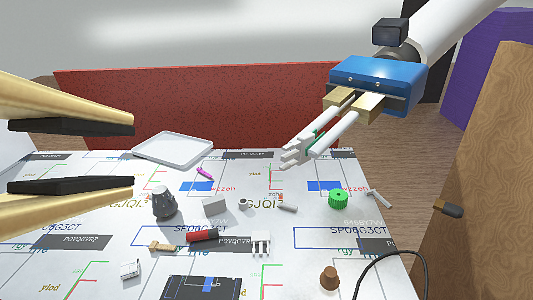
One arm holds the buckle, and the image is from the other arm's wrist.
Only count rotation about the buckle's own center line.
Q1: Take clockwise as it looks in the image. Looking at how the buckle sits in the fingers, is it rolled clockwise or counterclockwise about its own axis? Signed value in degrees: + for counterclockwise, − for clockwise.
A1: -3
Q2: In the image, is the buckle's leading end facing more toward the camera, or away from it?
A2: Toward
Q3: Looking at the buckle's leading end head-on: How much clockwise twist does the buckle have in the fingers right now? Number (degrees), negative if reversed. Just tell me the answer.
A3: 3
